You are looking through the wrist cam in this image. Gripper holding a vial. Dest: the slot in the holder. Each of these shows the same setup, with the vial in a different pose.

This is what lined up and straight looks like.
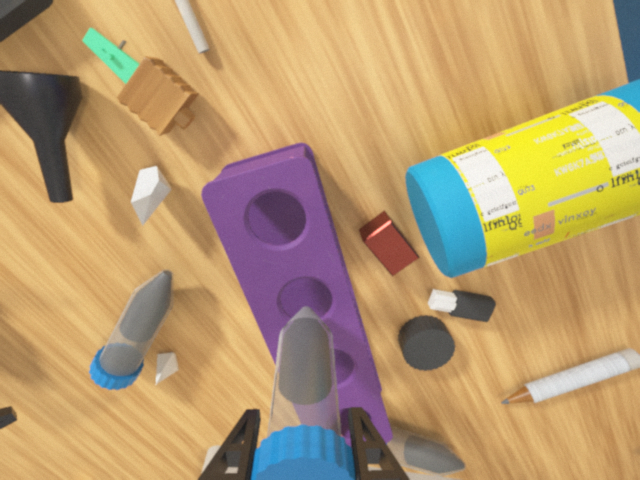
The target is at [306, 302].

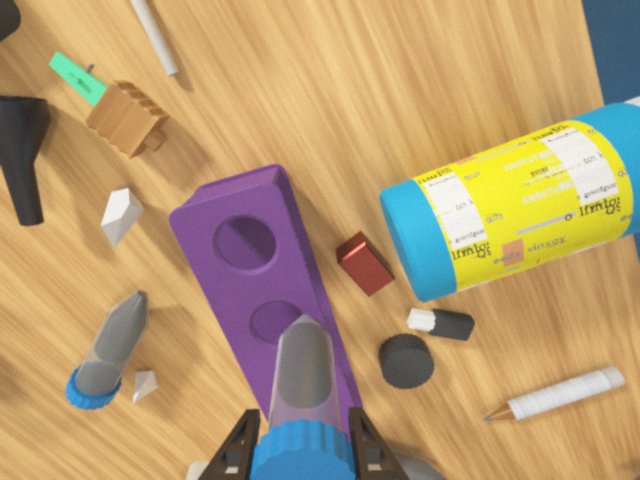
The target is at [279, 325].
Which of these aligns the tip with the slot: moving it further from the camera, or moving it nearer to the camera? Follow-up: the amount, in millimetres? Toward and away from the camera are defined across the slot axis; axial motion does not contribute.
further, 7.3 mm
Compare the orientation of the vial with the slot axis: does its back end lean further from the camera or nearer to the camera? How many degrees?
nearer, 4°
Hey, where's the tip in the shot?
[305, 319]

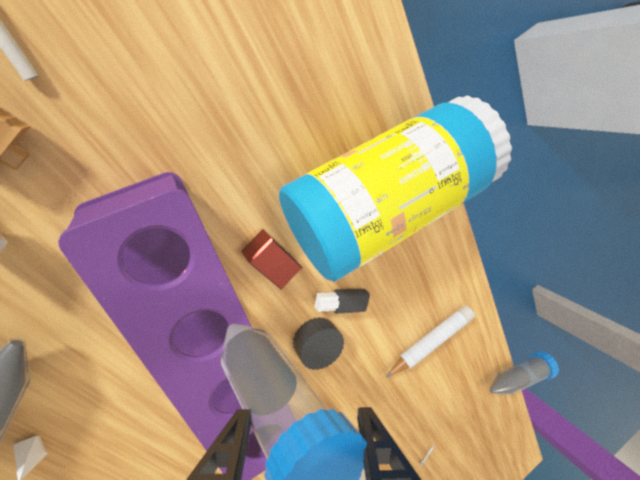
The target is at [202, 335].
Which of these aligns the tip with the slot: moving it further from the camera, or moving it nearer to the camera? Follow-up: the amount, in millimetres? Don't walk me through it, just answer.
further, 5.9 mm
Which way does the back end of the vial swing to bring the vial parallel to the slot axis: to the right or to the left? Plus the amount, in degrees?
left, 6°
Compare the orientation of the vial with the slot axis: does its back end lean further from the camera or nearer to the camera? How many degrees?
nearer, 2°
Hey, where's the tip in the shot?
[233, 329]

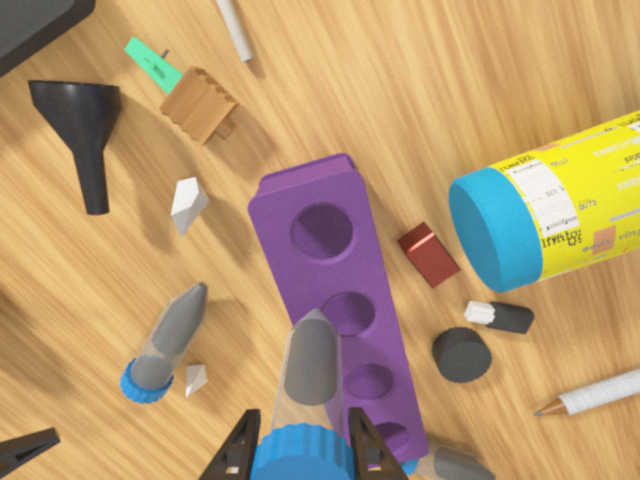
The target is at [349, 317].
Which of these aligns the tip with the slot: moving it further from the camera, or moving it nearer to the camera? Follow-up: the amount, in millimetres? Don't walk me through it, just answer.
further, 4.9 mm
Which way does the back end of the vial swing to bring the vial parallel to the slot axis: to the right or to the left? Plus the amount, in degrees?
right, 3°
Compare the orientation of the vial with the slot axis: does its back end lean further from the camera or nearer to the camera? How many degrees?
nearer, 1°
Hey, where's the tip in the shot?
[315, 313]

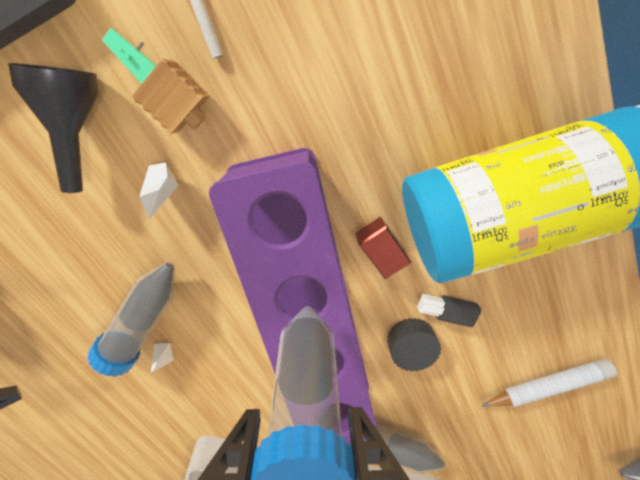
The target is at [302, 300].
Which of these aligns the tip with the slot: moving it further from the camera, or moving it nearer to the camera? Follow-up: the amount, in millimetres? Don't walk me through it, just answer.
further, 4.5 mm
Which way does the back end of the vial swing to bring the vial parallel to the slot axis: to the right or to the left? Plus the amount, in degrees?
0°
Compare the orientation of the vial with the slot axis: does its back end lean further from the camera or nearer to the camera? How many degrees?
0°
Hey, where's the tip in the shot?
[307, 311]

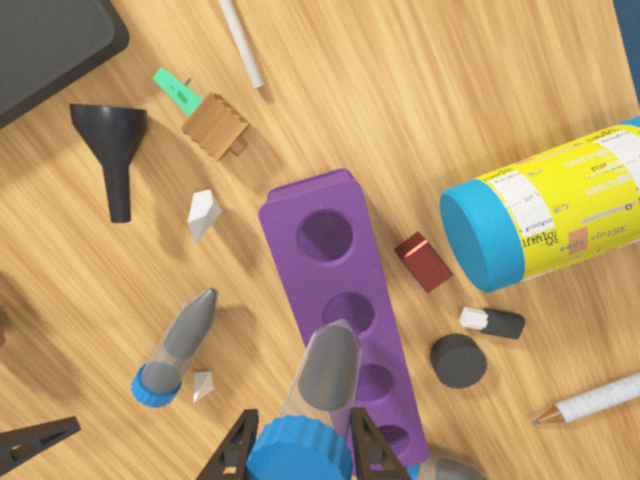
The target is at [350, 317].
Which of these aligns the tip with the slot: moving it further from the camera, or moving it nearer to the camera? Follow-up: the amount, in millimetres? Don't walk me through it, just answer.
further, 6.1 mm
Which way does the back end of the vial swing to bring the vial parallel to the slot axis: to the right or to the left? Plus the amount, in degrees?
right, 13°
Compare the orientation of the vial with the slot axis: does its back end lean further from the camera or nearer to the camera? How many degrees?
nearer, 4°
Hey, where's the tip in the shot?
[342, 324]

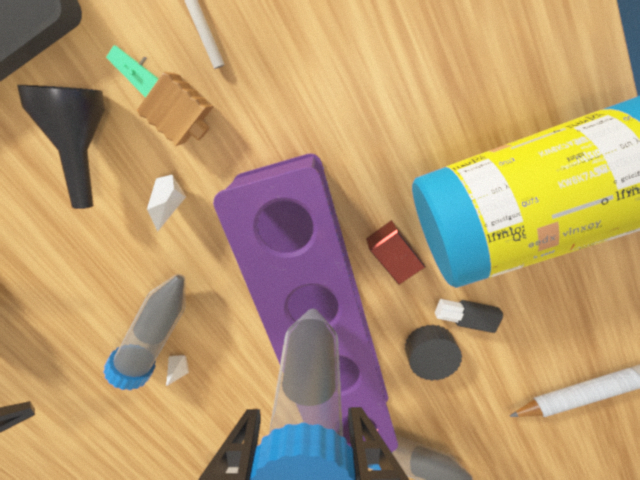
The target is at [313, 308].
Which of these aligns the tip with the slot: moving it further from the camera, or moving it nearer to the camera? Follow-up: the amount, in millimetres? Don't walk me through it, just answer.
further, 4.2 mm
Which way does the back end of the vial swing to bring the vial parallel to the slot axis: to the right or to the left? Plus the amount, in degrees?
0°
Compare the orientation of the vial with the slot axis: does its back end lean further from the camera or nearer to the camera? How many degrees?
0°
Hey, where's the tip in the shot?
[313, 313]

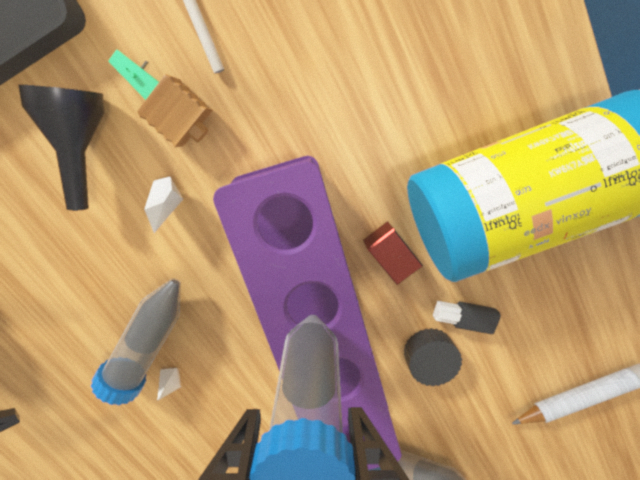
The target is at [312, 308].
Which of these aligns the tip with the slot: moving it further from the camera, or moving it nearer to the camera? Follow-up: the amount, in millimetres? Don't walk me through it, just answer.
nearer, 2.3 mm
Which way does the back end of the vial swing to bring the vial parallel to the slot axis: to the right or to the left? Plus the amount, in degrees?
right, 2°
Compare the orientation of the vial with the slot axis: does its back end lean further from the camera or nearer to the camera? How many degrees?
further, 2°
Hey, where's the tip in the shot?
[312, 319]
